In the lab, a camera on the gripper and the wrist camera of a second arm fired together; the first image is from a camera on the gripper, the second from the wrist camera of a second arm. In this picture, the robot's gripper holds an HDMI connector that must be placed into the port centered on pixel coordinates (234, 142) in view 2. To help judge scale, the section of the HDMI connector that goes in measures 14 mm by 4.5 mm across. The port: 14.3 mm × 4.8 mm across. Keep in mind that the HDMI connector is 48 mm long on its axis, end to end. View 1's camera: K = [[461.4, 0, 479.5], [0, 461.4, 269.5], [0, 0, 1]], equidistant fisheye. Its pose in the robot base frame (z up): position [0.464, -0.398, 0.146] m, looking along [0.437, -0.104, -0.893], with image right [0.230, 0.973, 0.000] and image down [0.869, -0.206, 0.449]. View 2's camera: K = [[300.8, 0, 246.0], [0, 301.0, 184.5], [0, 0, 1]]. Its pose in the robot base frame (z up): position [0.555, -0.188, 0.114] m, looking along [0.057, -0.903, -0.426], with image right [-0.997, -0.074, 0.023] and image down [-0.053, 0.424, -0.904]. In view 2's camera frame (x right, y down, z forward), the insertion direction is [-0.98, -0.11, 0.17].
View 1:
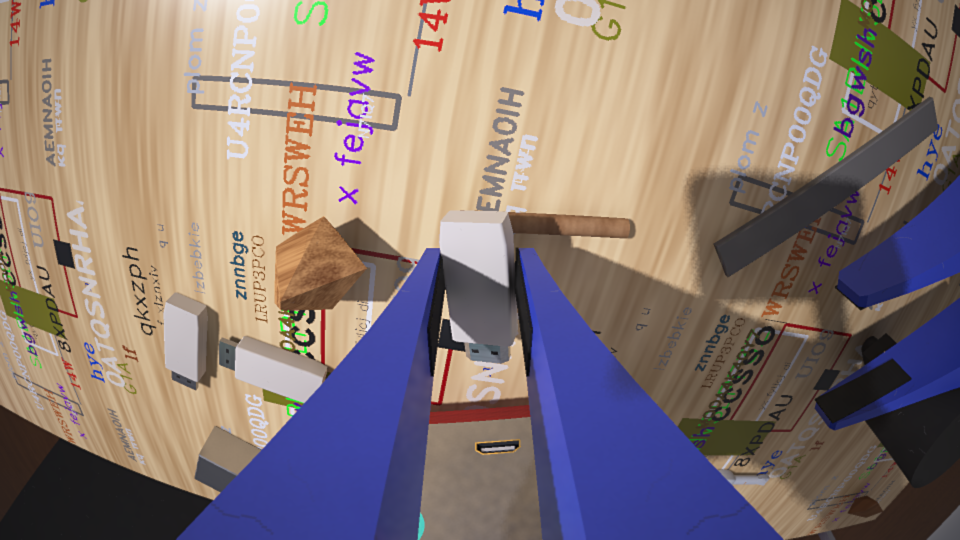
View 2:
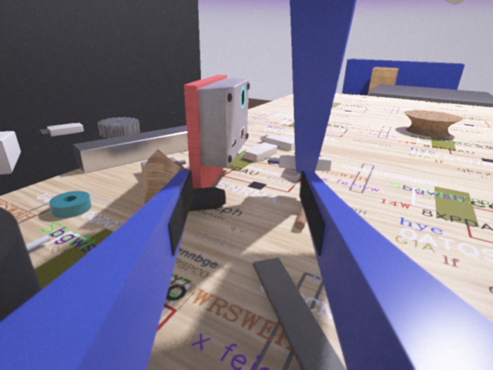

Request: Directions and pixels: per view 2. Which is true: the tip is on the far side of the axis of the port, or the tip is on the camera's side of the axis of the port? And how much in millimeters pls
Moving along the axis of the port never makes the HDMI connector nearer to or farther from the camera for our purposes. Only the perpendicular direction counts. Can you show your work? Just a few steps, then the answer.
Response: View 2: tip at (269, 160), port at (234, 142)
View 1: tip at (487, 358), port at (497, 447)
Let g be the gap along the axis, d the offset away from view 2's camera, and s the offset downward in view 2
s ≈ 11.1 mm
In view 2 it looks 29.4 mm out along the axis: 0.97 g + 0.23 d - 0.01 s = 29.4
In view 1 it looks 0.2 mm across the axis (right is positive): -0.92 d + 0.38 s = 0.2
Solving: g = 29.4 mm, d = 4.4 mm
Answer: Far side, 4.4 mm
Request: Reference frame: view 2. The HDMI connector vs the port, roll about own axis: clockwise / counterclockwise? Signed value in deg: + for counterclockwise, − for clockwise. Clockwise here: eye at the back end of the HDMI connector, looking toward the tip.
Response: -15
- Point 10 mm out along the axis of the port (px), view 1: (495, 427)
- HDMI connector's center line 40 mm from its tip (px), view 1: (477, 243)
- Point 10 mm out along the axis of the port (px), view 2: (246, 144)
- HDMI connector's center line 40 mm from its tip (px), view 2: (320, 163)
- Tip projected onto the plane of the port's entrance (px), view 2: (234, 156)
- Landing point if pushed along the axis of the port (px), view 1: (495, 422)
